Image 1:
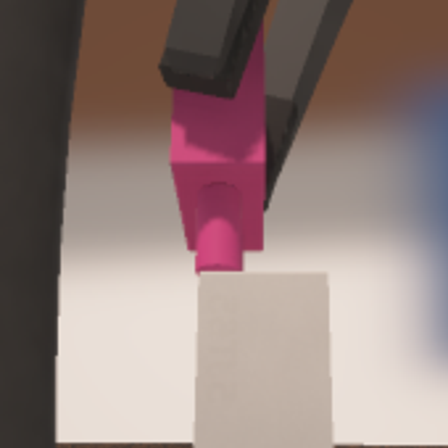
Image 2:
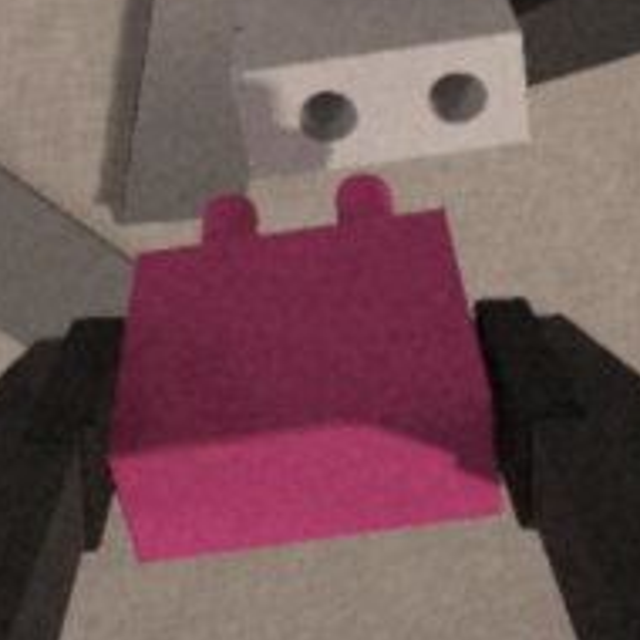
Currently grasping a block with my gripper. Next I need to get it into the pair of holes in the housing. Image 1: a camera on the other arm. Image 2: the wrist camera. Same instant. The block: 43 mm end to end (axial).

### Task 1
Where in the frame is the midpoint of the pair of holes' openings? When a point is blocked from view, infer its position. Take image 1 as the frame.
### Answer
(262, 315)
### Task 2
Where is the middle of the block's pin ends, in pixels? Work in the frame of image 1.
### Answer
(220, 294)
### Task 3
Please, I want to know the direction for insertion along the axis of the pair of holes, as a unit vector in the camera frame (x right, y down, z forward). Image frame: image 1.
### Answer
[0.00, 0.93, -0.37]
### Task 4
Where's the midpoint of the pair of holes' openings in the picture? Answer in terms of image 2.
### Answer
(392, 108)
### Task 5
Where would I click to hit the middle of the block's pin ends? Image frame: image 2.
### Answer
(296, 203)
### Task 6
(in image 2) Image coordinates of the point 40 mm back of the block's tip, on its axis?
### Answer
(308, 463)
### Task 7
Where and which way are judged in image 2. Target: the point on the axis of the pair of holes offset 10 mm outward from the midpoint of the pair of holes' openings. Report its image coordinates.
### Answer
(400, 151)
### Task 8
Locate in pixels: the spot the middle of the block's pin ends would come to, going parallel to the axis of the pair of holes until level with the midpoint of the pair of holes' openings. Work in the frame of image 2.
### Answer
(295, 167)
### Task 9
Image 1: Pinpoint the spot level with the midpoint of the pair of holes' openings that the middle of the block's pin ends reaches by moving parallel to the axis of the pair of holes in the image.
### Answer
(219, 342)
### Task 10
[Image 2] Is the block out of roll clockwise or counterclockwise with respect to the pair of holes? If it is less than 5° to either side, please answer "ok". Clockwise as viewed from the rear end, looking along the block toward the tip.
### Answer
ok
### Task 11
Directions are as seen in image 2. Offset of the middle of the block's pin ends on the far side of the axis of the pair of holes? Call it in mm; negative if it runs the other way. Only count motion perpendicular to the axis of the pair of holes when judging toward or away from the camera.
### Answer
7.3
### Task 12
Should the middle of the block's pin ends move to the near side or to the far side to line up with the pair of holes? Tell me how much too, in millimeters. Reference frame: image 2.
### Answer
near side, 7.3 mm
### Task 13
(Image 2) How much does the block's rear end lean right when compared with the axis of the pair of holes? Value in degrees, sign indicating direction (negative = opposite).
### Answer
0
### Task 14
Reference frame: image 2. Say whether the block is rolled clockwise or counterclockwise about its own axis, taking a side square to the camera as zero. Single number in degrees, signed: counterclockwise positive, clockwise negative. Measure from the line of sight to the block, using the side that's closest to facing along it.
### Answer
7
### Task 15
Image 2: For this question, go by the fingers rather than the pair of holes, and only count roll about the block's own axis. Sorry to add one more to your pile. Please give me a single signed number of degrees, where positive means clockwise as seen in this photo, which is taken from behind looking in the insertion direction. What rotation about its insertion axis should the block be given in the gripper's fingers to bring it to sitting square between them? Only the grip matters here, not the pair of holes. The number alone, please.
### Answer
7
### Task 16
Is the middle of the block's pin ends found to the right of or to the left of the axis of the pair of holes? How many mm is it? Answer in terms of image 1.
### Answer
left, 6.3 mm
